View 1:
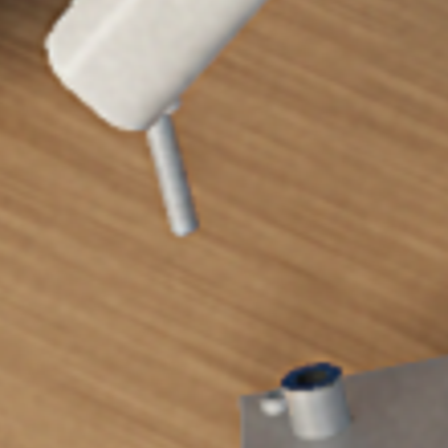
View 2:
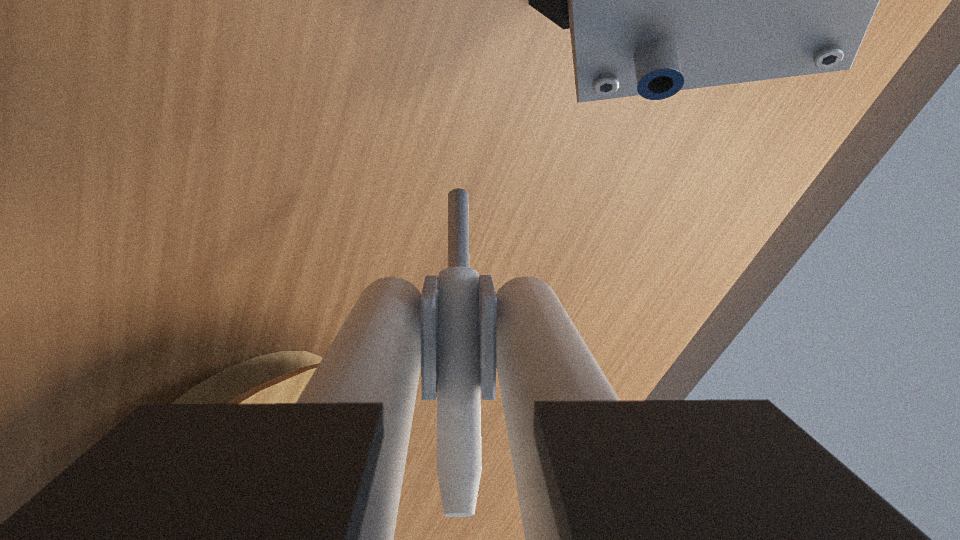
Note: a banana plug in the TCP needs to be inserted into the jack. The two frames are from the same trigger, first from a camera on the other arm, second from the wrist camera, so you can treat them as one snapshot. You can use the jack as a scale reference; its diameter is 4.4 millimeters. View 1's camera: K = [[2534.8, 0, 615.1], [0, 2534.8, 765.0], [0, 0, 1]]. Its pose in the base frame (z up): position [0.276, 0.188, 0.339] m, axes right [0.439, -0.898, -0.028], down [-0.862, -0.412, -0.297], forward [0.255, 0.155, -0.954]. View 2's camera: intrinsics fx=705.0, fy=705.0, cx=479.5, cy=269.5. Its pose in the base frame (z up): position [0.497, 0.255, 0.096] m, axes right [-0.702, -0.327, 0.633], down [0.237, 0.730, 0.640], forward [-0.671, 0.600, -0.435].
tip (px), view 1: (186, 231)
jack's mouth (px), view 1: (311, 377)
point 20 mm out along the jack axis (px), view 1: (276, 232)
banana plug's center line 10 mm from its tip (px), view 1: (169, 163)
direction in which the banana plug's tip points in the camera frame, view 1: [0.15, 0.82, 0.55]
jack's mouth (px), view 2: (660, 84)
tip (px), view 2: (458, 192)
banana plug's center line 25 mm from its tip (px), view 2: (458, 310)
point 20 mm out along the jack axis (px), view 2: (676, 181)
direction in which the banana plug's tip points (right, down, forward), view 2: [-0.02, -0.90, 0.44]
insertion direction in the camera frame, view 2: [-0.02, -0.90, 0.44]
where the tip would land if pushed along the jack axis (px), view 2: (458, 157)
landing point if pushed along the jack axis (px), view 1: (200, 285)
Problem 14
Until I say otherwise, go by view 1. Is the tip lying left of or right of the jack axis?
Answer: left
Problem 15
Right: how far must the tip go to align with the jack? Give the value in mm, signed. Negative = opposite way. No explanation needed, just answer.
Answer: 11.5
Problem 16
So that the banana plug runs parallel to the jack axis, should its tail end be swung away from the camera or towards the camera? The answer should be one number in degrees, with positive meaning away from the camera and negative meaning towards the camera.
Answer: 0
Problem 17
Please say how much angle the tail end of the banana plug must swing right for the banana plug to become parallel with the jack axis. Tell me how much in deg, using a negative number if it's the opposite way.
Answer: 0
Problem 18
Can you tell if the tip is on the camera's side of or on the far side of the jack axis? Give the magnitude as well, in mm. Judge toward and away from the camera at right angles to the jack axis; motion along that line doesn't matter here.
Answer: 39.6 mm to the far side
